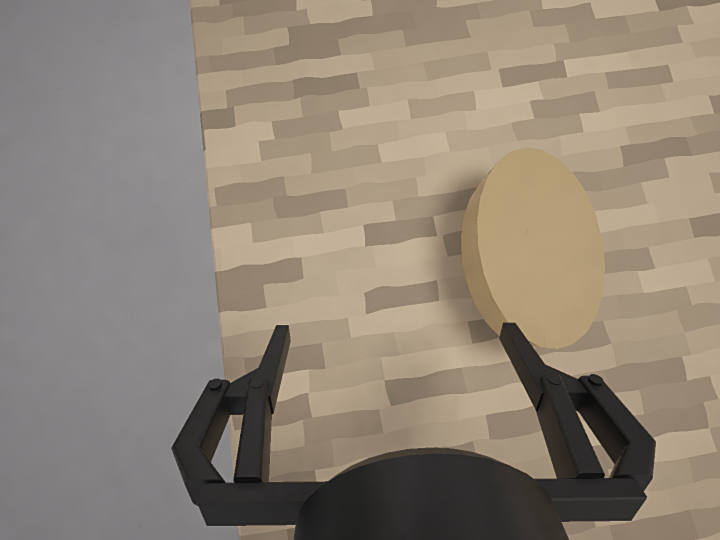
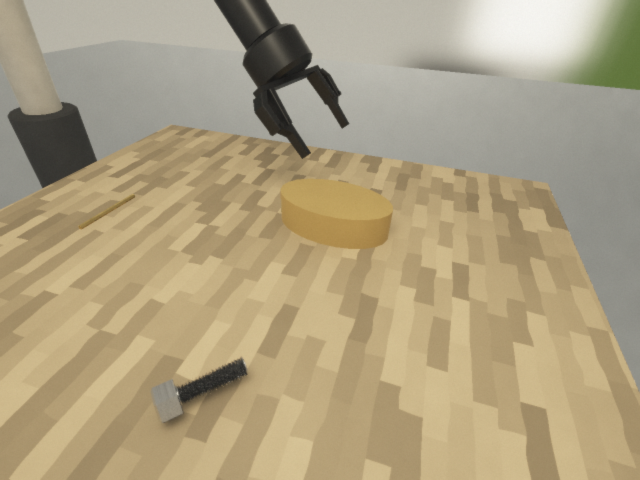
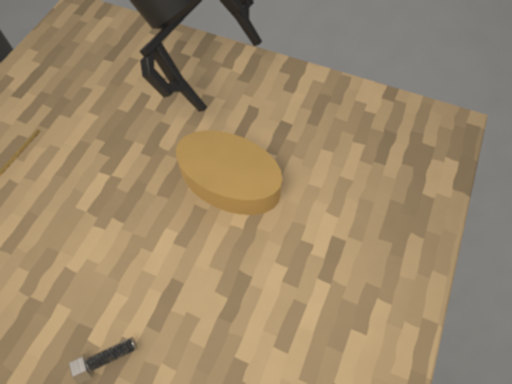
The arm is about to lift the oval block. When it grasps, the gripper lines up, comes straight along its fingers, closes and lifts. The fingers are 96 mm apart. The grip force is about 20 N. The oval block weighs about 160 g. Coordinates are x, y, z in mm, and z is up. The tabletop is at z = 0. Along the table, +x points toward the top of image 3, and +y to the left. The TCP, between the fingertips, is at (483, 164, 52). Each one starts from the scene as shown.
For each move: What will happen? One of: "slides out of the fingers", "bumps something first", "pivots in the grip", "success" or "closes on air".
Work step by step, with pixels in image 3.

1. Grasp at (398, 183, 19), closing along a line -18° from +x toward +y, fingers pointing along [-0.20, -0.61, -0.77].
Open fingertips: (193, 205) and (228, 126)
Their height above the table: 19 mm
Way in: clear.
The fingers overlap it by 20 mm from their tips.
Width at the pads: 63 mm
Once gripped, the pads press on it about 10° from head-on.
Weight: about 160 g
Center of mass: (229, 172)
The pads can hold that.
Answer: success

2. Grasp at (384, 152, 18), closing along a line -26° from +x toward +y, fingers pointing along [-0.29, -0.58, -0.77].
Open fingertips: (220, 217) and (265, 140)
Their height above the table: 18 mm
Way in: clear.
The fingers overlap it by 21 mm from their tips.
Width at the pads: 65 mm
Once gripped, the pads press on it head-on.
Weight: about 160 g
Center of mass: (229, 172)
The pads can hold that.
Answer: success

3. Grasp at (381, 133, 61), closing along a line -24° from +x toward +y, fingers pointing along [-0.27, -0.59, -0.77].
Open fingertips: (240, 198) and (285, 114)
Their height above the table: 61 mm
Way in: clear.
Between the pads: nothing. They close 35 mm short of it.
Answer: closes on air
